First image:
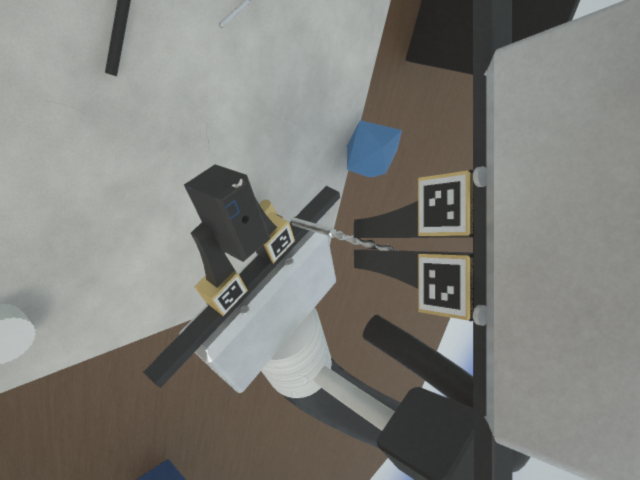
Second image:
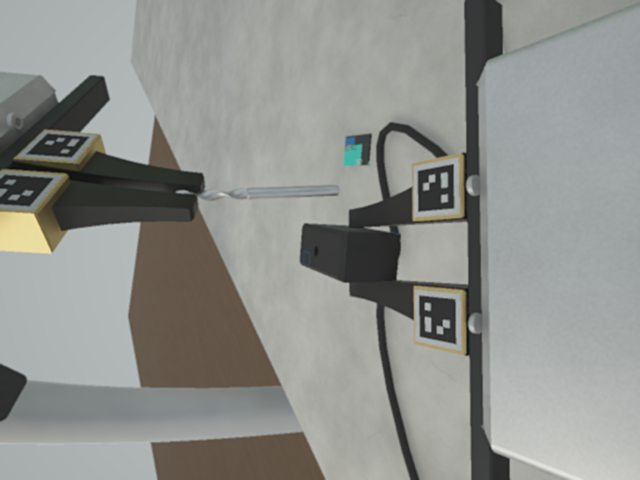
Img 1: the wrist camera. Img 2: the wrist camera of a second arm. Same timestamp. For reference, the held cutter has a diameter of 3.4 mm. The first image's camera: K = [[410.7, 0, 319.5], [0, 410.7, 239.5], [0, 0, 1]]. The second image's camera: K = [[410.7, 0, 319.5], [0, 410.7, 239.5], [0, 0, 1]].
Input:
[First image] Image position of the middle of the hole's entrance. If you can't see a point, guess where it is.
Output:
[245, 219]
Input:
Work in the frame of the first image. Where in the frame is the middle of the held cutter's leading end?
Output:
[294, 221]
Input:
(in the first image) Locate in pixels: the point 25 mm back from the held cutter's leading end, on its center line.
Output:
[329, 232]
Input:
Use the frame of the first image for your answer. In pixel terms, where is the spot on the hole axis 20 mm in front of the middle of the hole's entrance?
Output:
[280, 234]
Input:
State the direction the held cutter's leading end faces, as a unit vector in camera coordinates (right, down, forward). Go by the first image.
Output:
[-0.60, -0.20, 0.77]
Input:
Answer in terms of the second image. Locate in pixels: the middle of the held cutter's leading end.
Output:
[338, 190]
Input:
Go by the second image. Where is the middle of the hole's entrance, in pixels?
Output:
[316, 251]
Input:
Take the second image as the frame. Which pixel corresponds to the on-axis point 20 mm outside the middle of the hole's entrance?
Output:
[261, 250]
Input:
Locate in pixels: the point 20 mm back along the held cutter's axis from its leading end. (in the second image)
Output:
[273, 192]
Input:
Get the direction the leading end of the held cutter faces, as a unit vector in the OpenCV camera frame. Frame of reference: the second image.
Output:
[0.97, -0.06, 0.23]
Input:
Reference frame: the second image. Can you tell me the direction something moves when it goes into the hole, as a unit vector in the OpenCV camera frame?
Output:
[0.89, 0.03, 0.45]
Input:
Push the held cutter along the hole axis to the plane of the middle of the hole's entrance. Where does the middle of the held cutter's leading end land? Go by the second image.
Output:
[343, 190]
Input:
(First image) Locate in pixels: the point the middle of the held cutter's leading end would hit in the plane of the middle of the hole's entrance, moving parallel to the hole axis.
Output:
[290, 220]
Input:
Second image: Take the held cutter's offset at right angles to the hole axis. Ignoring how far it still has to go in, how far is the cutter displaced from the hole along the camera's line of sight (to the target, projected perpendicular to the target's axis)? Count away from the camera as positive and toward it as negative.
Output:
-16.9 mm
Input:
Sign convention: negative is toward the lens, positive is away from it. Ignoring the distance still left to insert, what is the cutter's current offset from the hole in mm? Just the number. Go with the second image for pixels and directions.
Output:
-16.9
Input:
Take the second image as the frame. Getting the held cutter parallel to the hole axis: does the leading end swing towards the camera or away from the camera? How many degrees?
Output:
13° away
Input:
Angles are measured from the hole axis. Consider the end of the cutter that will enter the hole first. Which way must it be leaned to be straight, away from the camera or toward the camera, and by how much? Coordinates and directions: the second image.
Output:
Away from the camera, 13°
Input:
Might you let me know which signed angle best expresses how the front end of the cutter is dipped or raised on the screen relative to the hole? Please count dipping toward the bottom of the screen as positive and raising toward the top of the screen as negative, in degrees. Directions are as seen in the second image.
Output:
-6°
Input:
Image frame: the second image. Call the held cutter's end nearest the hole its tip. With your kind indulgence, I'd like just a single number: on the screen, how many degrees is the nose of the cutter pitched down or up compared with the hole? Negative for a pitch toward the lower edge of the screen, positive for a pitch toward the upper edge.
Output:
+6°
